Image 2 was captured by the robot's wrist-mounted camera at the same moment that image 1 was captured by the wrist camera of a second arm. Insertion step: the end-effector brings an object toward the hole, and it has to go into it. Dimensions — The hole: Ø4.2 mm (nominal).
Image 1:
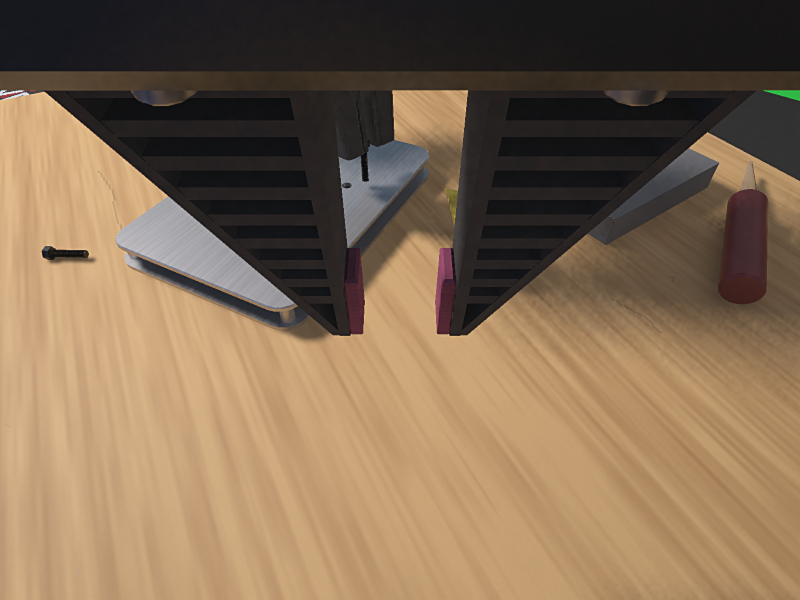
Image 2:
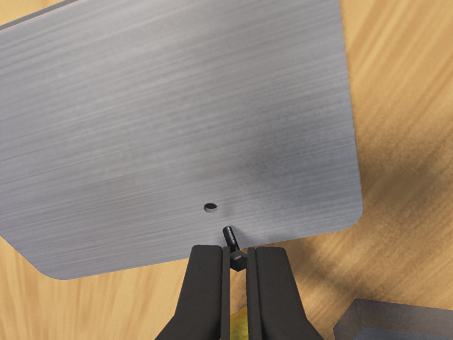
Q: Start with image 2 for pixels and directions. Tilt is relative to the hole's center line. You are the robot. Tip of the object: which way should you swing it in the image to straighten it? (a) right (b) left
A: a
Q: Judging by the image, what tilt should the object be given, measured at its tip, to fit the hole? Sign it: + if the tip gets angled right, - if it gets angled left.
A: 11.8°
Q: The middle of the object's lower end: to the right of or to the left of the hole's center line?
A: Right
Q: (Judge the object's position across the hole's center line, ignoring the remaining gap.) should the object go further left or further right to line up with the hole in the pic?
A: further left
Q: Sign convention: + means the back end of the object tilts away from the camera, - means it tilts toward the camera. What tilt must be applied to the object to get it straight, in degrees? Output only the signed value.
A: +16.3
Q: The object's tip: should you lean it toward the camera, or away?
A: toward
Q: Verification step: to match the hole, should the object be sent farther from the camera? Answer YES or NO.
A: NO
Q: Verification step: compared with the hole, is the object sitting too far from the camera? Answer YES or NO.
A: YES
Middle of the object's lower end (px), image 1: [365, 181]
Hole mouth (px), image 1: [346, 185]
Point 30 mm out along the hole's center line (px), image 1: [340, 117]
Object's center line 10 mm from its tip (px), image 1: [363, 156]
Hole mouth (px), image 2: [210, 208]
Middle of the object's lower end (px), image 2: [227, 230]
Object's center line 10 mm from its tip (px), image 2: [234, 249]
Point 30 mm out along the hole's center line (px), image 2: [203, 301]
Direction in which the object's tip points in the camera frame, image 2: [-0.18, -0.41, 0.90]
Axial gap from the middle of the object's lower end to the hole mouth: 2.8 mm
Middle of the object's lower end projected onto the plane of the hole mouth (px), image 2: [227, 223]
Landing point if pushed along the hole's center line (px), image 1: [365, 186]
